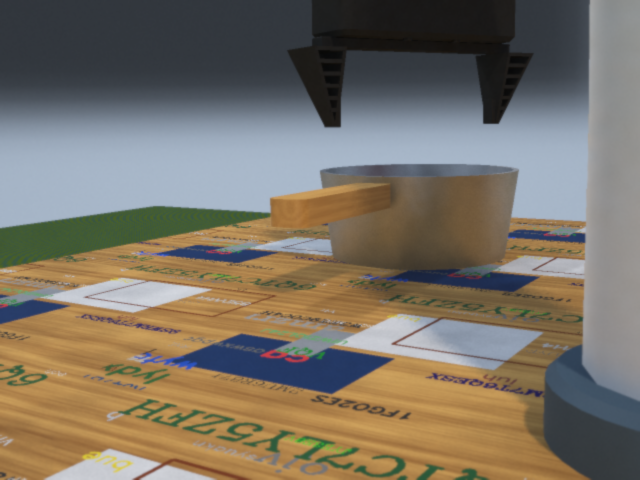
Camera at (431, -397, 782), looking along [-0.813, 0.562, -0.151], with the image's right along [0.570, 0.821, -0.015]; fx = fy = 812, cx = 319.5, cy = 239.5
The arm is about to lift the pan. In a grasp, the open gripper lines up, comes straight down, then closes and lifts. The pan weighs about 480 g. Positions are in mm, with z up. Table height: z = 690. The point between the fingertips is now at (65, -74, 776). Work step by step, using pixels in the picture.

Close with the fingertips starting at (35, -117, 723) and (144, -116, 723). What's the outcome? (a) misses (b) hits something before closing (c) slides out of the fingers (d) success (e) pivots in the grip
Open fingertips: (330, 215) and (460, 235)
Their height above the table: 33 mm
Way in: clear.
The fingers overlap it by 19 mm from their tips.
Width at the pads: 34 mm
Once gripped, the pads press on it about 20° from head-on.
Weight: about 480 g
Center of mass: (413, 223), 78 mm horizontally from the middle of where it's gripped
That's more twist than the pads can resist.
Answer: e
